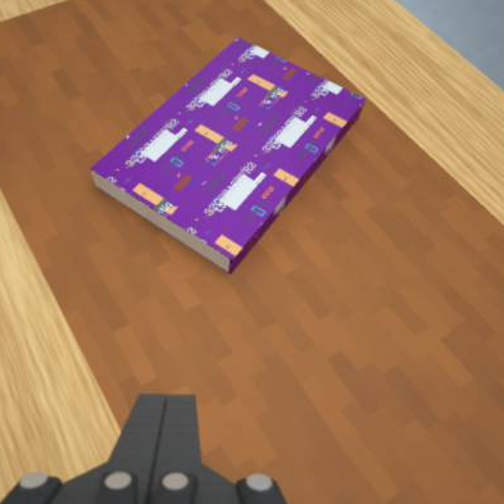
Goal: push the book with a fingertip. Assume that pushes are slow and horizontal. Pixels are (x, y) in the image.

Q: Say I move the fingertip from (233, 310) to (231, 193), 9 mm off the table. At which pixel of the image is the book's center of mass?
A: (234, 141)

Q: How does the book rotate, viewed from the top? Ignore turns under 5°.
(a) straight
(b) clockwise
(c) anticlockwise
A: a
